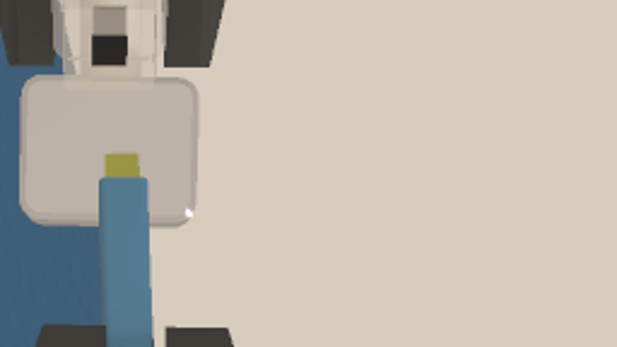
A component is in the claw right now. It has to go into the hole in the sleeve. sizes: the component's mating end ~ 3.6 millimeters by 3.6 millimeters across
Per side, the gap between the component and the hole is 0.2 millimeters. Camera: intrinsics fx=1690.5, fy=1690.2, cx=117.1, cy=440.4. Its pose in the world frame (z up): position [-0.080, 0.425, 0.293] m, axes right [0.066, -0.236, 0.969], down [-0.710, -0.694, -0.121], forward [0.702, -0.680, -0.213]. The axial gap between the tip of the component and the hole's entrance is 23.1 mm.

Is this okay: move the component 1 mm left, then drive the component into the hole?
Not yet. Tilt the component's tail end 3° to the near side, pivoting on its tip. Then make that move, and push it straight in.
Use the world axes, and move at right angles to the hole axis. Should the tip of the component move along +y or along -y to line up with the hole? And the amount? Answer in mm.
0 mm
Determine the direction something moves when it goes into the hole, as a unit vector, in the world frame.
[1.00, 0.00, -0.07]
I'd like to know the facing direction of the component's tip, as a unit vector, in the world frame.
[1.00, 0.05, -0.08]
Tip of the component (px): [121, 166]
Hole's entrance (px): [109, 50]
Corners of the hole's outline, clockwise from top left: [92, 35], [126, 35], [126, 65], [92, 65]
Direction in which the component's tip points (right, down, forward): [-0.02, -0.73, 0.68]
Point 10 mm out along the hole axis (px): [108, 98]
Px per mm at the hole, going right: 8.6
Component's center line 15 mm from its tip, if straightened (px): [121, 253]
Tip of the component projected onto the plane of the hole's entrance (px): [121, 50]
